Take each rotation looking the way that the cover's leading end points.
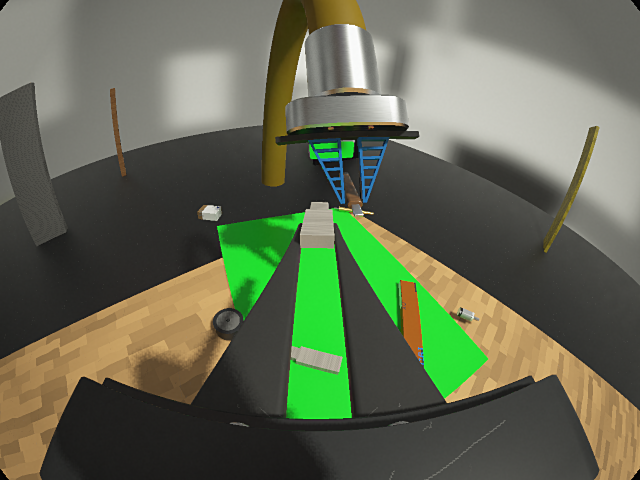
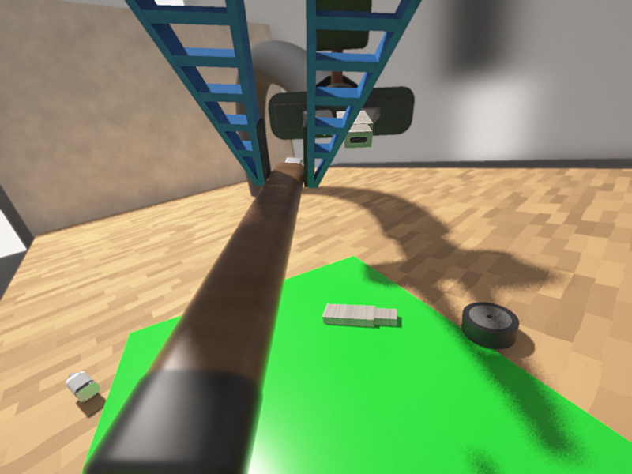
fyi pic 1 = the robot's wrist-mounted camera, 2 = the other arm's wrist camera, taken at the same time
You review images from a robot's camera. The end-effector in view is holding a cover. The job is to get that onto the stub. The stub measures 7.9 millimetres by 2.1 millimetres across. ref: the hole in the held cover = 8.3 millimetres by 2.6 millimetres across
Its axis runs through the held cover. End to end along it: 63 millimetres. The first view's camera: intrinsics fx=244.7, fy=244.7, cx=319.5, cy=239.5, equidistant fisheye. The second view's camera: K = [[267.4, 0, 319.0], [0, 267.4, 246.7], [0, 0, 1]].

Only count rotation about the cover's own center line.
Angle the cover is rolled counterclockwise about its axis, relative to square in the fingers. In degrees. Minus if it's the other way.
-0.1
